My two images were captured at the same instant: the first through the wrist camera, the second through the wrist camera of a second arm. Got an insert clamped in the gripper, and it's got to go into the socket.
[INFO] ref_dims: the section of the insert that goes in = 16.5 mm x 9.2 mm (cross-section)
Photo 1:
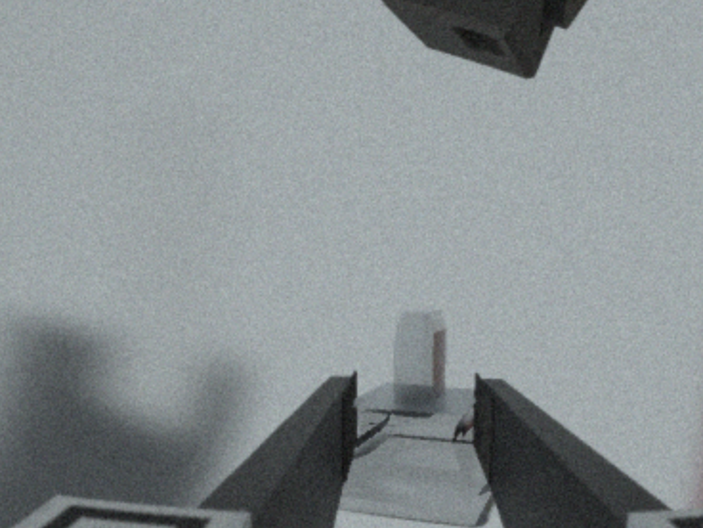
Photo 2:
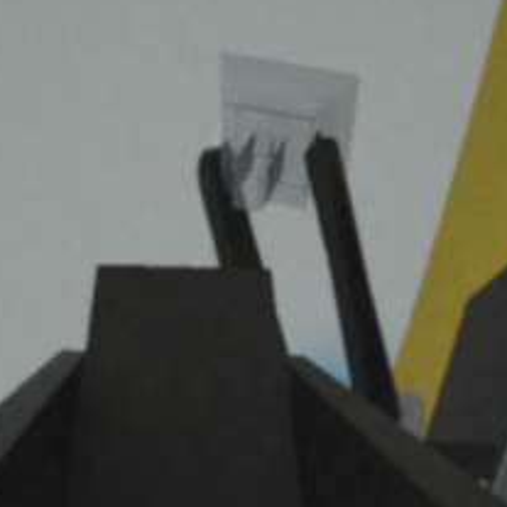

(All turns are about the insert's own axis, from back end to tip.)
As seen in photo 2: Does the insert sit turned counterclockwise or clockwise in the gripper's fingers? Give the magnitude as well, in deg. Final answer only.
clockwise, 17°

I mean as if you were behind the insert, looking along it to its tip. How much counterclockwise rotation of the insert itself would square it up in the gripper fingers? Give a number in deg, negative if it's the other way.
-17
